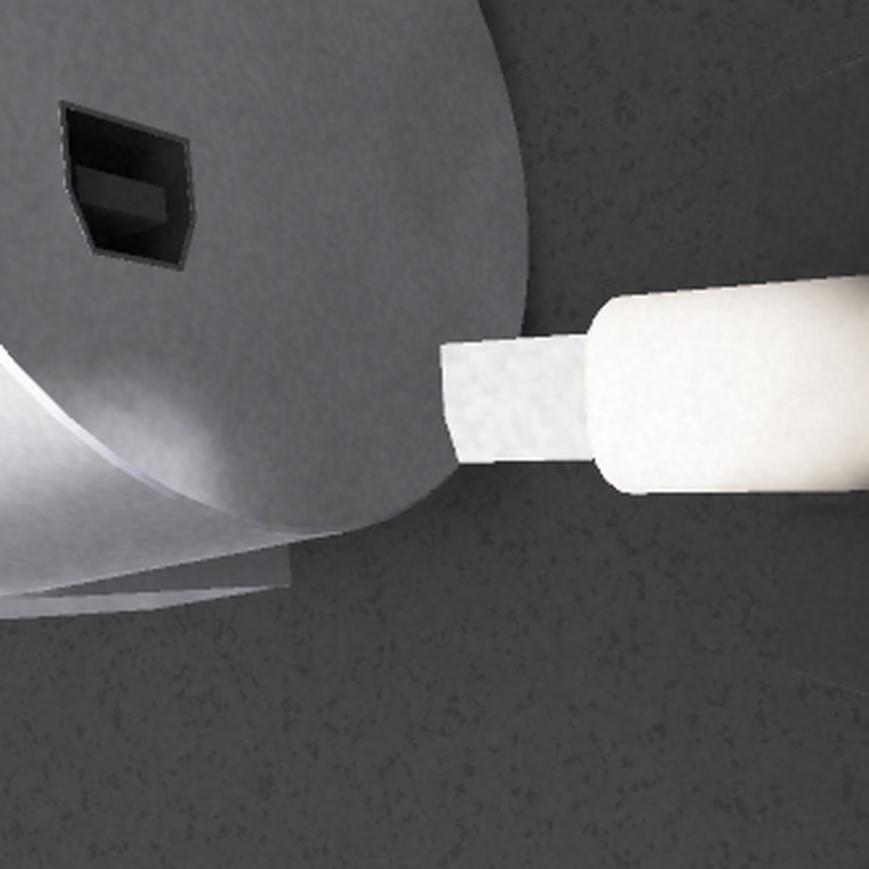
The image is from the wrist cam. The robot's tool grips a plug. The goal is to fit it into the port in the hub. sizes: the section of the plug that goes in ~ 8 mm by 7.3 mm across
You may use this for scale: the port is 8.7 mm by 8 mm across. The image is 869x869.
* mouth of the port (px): x=132, y=191
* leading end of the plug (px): x=479, y=402
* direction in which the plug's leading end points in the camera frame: [-0.88, 0.03, 0.47]
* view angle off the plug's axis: 54°
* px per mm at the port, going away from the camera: 12.7
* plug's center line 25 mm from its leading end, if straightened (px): x=842, y=317
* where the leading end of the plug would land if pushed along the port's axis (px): x=342, y=434
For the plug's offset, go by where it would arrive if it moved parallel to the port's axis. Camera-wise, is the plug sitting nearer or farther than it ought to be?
farther
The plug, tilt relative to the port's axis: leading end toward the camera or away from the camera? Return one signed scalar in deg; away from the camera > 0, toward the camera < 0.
3
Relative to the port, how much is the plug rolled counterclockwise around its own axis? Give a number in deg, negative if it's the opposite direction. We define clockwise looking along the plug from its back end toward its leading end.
6
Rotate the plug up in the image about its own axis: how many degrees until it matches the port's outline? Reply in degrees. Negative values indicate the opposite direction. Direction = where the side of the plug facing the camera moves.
6
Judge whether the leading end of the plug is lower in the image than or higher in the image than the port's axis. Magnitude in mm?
lower, 18.2 mm
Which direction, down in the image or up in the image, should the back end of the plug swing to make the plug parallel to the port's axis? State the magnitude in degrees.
up, 8°
